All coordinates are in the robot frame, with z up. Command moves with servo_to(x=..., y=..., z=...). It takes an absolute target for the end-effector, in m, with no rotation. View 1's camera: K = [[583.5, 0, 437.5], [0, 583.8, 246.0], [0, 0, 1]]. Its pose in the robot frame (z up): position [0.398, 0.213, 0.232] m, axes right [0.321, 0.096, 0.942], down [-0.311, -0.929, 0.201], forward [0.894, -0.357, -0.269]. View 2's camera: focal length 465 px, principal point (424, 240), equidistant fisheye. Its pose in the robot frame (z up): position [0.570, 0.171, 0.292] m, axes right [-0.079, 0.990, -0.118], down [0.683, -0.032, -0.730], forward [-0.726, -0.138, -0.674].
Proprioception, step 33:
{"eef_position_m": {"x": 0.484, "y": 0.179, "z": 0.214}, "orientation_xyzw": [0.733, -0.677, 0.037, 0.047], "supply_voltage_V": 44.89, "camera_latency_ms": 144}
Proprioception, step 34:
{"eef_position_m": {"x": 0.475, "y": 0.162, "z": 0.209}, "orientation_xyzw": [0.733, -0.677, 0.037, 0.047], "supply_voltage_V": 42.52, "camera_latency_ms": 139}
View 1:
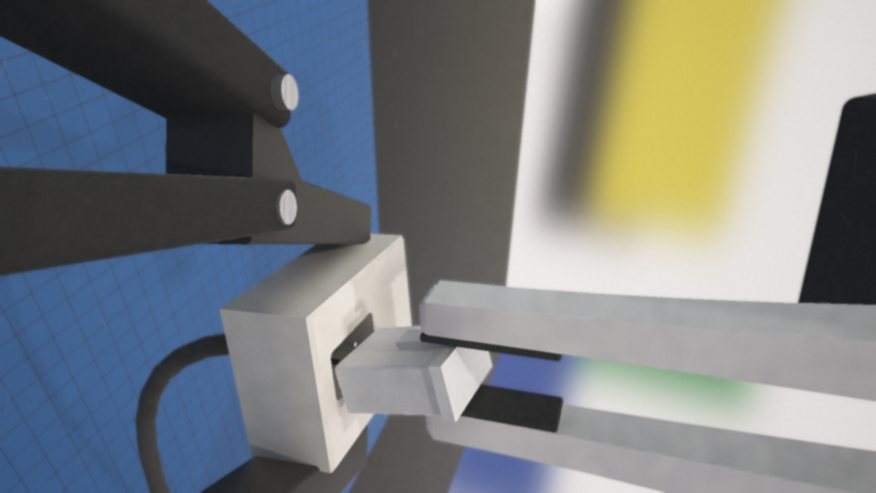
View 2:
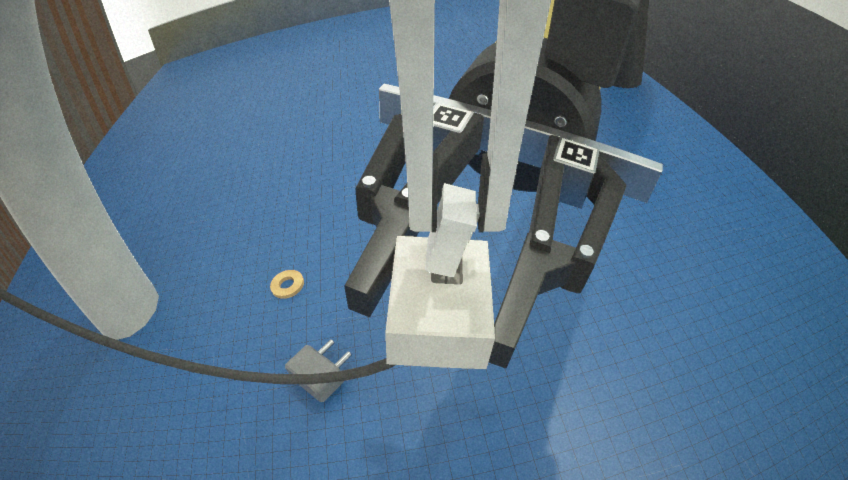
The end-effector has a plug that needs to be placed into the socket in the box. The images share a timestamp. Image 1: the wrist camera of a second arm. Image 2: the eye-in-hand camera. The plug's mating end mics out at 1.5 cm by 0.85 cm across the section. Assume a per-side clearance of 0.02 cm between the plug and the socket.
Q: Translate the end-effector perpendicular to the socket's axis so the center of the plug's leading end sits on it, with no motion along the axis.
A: servo_to(x=0.476, y=0.164, z=0.209)
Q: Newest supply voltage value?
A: 42.52 V
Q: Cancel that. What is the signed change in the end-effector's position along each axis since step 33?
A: {"x": -0.009, "y": -0.017, "z": -0.005}
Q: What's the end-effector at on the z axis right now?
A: 0.209
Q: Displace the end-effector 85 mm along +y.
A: servo_to(x=0.475, y=0.247, z=0.209)
